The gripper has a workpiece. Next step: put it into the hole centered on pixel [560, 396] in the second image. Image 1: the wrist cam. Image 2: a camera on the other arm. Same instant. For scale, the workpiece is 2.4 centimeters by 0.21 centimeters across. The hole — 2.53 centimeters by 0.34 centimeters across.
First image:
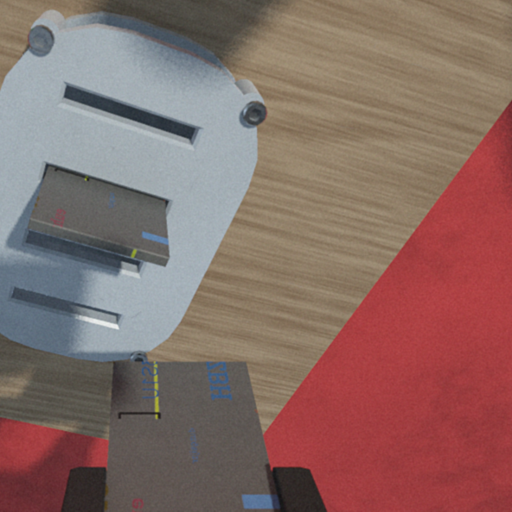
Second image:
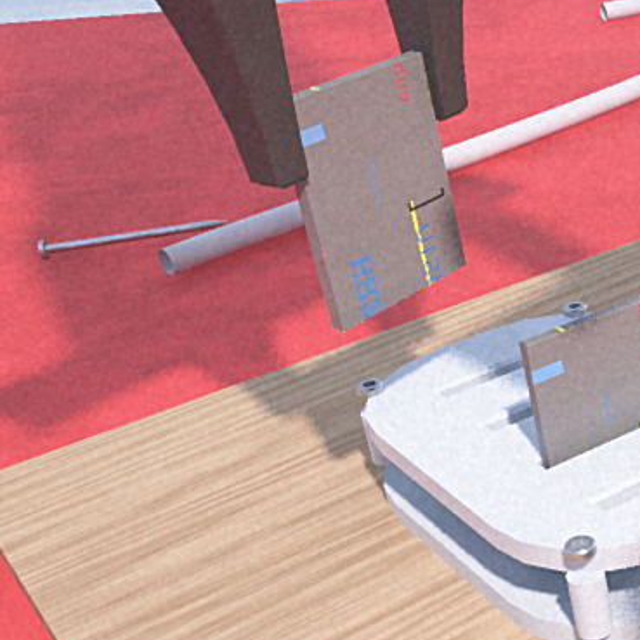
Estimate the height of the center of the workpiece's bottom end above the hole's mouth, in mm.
24.1
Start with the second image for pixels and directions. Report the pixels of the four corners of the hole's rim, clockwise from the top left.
[484, 422], [621, 364], [632, 371], [494, 429]
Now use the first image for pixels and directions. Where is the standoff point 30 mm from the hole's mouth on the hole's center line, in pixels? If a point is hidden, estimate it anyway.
[68, 355]
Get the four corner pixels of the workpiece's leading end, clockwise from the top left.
[113, 360], [245, 360], [244, 368], [113, 368]
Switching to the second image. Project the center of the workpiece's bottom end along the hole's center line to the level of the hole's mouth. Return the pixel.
[437, 441]
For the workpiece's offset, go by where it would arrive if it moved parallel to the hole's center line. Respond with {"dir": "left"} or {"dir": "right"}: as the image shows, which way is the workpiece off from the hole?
{"dir": "left"}
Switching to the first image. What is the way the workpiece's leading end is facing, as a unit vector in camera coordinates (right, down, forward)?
[0.00, -0.55, 0.83]
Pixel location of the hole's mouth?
[85, 254]
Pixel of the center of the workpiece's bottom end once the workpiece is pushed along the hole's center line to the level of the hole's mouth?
[172, 285]
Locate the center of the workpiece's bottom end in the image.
[179, 364]
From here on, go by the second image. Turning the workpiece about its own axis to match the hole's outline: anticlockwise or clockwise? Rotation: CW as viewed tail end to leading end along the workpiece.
Clockwise
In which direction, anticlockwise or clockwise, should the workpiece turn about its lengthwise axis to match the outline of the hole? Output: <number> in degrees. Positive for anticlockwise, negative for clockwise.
-19
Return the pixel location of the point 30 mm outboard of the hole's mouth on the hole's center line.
[527, 218]
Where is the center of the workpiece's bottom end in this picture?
[402, 296]
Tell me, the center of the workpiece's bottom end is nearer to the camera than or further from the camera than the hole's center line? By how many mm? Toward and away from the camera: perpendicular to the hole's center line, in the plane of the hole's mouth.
6.6 mm nearer
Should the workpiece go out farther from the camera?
Yes
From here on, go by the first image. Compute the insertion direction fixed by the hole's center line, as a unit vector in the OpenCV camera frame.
[0.00, -0.55, 0.83]
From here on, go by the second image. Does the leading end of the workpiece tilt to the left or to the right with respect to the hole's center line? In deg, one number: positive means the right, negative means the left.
0
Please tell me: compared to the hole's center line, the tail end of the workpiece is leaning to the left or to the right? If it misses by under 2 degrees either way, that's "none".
none
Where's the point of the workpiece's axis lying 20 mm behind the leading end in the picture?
[370, 162]
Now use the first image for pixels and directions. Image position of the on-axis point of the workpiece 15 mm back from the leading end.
[185, 434]
